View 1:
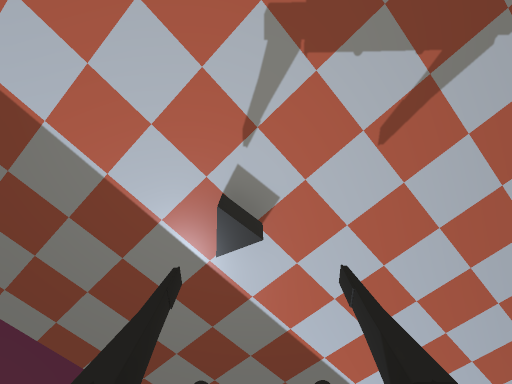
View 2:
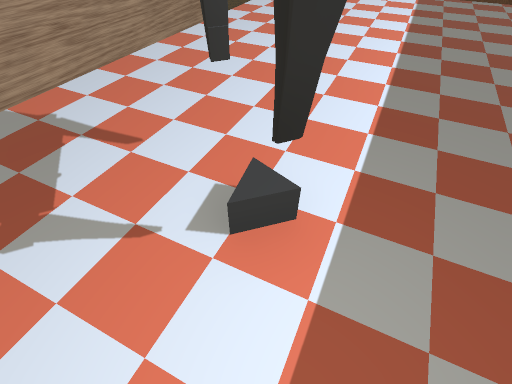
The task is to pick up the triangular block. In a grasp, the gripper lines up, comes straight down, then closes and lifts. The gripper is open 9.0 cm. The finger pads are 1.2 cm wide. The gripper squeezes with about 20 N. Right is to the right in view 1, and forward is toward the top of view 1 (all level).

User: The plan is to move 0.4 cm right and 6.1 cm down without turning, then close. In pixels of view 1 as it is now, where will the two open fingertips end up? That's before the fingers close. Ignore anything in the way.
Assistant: (207, 225) and (320, 224)

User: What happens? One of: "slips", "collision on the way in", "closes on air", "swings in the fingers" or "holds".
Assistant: holds

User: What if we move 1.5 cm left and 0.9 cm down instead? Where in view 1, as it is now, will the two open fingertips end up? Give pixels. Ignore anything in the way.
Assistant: (161, 265) and (310, 263)

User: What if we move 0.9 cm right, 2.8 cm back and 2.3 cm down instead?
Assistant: (207, 287) and (337, 285)
